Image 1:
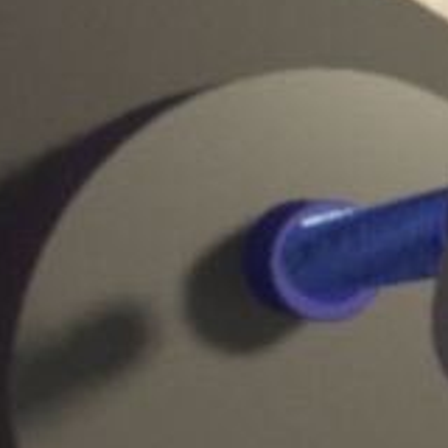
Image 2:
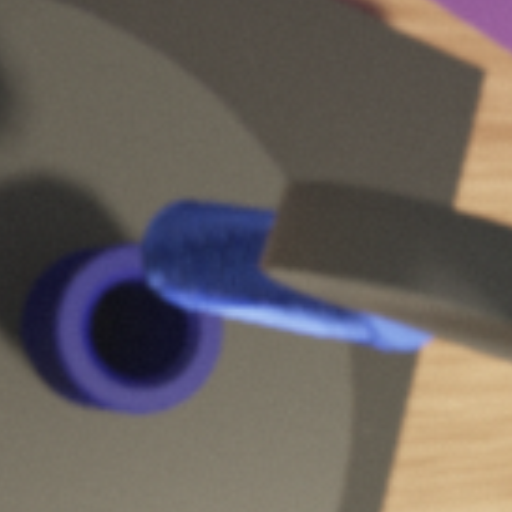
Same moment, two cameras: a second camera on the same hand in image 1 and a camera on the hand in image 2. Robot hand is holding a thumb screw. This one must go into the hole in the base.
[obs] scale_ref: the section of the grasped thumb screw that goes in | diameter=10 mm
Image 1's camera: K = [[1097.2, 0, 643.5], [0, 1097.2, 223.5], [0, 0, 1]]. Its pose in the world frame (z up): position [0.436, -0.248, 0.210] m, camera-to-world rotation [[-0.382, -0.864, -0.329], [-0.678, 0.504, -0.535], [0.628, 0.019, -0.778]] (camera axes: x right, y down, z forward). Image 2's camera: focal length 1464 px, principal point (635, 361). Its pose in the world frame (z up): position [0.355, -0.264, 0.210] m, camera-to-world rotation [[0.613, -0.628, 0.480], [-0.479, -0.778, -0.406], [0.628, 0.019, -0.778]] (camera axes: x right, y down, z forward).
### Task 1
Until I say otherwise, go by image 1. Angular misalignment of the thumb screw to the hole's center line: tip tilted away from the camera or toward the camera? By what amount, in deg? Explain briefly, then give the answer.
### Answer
Tip at (313, 259)
20 mm back along its center line: (405, 241)
If it were straight, that would be at (382, 267)
The difference has a component of 20.6 px away from the camera
At about 8.04 px/mm, that's 20.6 / 8.04 = 2.6 mm
Its back end leans asin(2.6 / 20) = 7° that way, so its tip points toward the camera
Answer: 7° toward

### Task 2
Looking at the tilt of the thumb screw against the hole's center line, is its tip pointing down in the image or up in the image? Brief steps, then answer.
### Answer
Tip at (313, 259)
20 mm back along its center line: (405, 241)
If it were straight, that would be at (382, 267)
The difference has a component of 28.5 px up in the image
At about 8.76 px/mm, that's 28.5 / 8.76 = 3.3 mm
Its back end leans asin(3.3 / 20) = 9° that way, so its tip points down in the image
Answer: down

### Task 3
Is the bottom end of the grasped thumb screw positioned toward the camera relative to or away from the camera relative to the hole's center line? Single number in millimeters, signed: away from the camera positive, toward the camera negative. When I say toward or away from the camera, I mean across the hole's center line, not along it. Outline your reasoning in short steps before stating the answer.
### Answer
Image 1: tip at (313, 259), hole at (331, 261)
Image 2: tip at (185, 251), hole at (142, 328)
Let g be the gap along the axis, d the offset away from image 1's camera, and s the offset downward in image 1
s ≈ 0.0 mm
In image 1 it looks -2.2 mm out along the axis: 0.39 g + 0.92 d = -2.2
In image 2 it looks -7.3 mm across the axis (down is positive): 1.0 d + 0.01 s = -7.3
Solving: g = 11.6 mm, d = -7.3 mm
Answer: -7.3

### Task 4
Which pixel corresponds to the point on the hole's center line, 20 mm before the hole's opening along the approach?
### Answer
(396, 268)

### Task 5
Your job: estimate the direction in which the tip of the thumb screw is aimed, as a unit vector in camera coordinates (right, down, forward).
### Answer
[-0.73, 0.13, 0.67]

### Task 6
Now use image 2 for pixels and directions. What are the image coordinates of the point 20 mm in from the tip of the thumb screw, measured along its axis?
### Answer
(311, 273)

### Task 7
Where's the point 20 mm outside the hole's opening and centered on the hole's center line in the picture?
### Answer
(224, 328)

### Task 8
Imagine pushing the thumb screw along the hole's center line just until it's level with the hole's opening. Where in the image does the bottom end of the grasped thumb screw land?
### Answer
(141, 255)

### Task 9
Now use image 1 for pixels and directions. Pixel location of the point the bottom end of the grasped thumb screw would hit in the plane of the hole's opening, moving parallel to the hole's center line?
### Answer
(280, 255)
